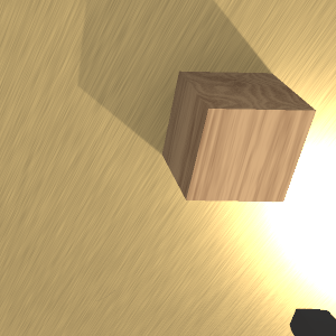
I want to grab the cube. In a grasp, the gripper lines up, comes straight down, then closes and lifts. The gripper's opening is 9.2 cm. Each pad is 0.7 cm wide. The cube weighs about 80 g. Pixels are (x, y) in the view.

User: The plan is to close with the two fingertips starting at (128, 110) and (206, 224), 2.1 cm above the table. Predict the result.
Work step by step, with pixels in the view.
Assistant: Way in: clear.
The fingers overlap it by 3.0 cm from their tips.
They meet a corner or a slope.
That's too steep for friction to hold.
Answer: It slips out as the fingers close.
